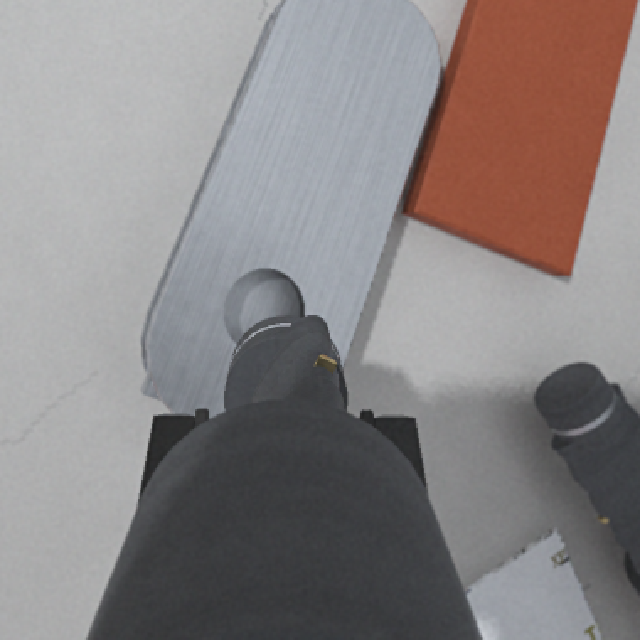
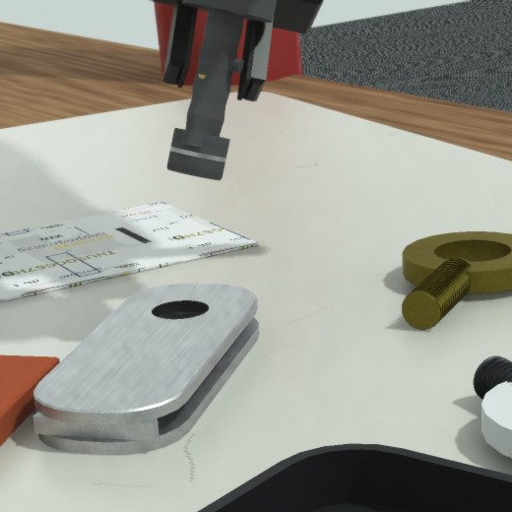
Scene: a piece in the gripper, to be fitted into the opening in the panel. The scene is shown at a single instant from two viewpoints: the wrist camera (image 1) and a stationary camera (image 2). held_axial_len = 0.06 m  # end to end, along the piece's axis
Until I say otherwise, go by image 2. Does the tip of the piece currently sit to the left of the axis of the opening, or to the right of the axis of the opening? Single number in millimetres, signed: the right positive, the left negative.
5.6
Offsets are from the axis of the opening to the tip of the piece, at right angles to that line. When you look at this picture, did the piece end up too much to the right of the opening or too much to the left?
right
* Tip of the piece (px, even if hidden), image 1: [285, 368]
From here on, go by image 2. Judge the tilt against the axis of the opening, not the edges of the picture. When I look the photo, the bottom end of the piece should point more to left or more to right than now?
right
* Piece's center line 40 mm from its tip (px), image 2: [229, 2]
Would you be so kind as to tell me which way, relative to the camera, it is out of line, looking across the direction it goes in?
Away from the camera
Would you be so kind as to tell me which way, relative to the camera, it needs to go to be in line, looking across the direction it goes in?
Toward the camera
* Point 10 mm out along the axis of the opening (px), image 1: [282, 316]
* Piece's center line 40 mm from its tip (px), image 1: [285, 573]
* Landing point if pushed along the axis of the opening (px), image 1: [229, 338]
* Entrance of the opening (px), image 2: [180, 309]
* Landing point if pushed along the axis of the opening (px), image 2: [203, 302]
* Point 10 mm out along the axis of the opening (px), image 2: [177, 269]
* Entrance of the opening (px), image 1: [264, 311]
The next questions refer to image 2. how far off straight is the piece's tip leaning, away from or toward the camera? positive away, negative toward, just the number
-11°
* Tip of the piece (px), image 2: [193, 174]
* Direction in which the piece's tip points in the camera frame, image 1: [0.00, -0.01, 1.00]
